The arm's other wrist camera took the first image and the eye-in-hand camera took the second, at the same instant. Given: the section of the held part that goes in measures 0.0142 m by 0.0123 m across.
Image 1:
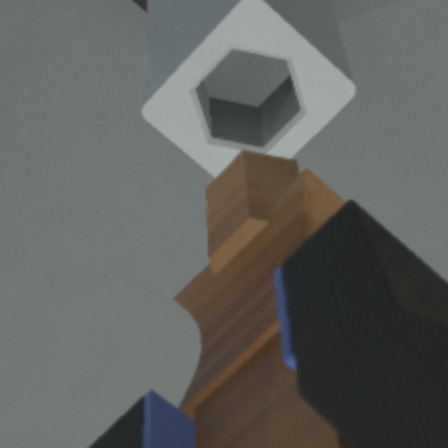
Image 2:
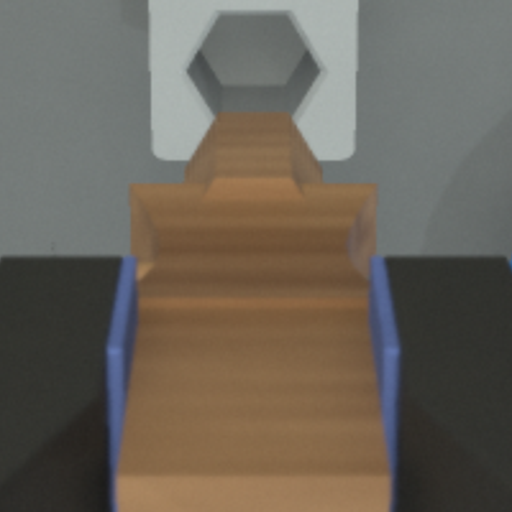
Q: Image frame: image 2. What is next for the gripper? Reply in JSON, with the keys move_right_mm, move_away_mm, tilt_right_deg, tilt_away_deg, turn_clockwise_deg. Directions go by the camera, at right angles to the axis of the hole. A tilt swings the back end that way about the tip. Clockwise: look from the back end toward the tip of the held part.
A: {"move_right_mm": 0.0, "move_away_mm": 0.0, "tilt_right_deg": 0, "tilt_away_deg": 0, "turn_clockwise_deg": 0}

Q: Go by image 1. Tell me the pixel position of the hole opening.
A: [248, 101]

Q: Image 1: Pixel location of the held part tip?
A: [258, 195]

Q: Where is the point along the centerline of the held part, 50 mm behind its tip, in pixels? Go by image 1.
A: [280, 405]

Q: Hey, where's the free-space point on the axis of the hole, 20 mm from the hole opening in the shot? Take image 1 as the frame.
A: [254, 155]

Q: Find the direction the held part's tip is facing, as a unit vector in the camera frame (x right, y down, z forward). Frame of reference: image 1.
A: [0.00, -0.56, 0.83]

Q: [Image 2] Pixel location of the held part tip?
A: [253, 165]

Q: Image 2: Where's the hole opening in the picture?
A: [253, 72]

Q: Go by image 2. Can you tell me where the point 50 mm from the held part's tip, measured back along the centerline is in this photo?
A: [253, 381]

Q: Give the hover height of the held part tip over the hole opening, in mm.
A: 33 mm

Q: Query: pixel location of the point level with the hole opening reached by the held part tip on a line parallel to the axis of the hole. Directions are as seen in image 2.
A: [253, 72]

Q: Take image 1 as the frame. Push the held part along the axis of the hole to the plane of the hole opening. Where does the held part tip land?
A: [248, 101]
